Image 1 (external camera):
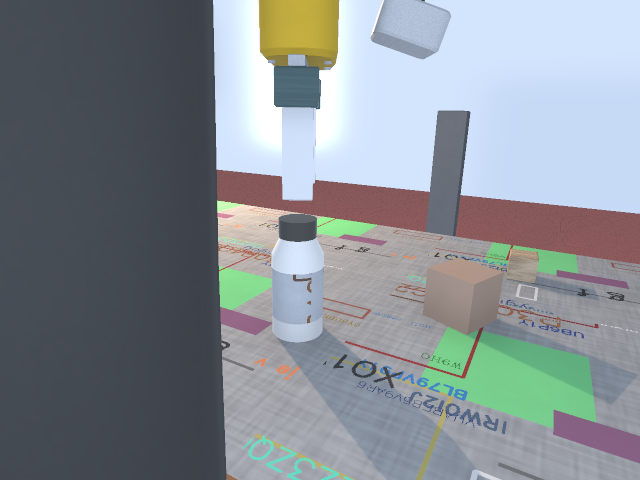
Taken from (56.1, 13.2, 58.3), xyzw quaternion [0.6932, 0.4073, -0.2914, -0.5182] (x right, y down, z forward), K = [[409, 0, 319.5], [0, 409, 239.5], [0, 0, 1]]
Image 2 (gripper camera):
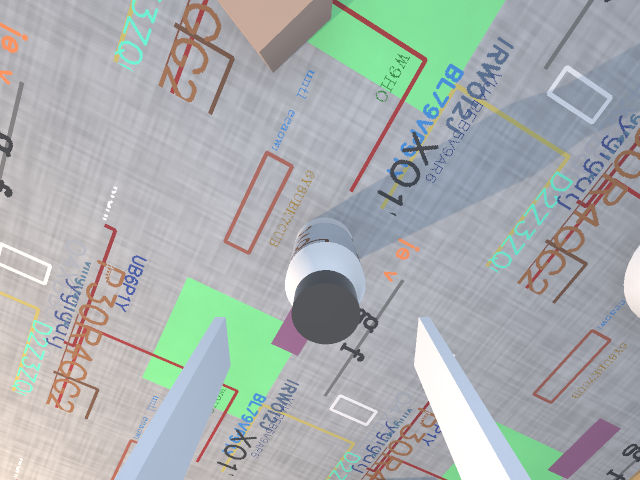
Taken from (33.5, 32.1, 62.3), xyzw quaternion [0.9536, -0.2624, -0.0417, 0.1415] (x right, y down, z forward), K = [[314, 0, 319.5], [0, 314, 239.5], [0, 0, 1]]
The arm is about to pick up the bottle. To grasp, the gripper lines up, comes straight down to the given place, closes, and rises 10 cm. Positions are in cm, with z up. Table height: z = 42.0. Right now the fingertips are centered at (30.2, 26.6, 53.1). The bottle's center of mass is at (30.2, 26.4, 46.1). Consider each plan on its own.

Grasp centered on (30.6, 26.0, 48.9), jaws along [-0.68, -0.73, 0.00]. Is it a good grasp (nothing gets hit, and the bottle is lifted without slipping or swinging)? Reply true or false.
true

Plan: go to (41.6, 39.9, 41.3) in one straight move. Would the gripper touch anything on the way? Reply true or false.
true

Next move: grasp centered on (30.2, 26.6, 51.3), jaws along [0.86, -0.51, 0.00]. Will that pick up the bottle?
No.

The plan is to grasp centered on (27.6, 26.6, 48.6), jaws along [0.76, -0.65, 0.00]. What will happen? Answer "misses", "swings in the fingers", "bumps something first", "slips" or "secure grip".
bumps something first

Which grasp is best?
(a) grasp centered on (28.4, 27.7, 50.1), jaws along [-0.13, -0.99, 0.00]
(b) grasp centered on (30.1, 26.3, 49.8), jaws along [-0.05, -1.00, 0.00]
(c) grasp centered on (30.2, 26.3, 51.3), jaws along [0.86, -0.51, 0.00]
(b)

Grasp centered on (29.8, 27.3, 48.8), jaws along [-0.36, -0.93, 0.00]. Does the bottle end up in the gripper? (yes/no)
yes

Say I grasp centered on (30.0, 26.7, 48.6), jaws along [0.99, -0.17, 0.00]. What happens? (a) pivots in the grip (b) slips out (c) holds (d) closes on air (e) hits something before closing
c

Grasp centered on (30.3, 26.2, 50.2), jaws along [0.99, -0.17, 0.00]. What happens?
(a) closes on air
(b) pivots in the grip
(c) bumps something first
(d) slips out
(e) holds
e

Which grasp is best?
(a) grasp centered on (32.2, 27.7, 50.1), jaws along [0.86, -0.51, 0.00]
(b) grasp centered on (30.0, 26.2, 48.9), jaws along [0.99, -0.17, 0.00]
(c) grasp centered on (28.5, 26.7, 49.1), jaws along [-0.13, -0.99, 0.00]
(b)
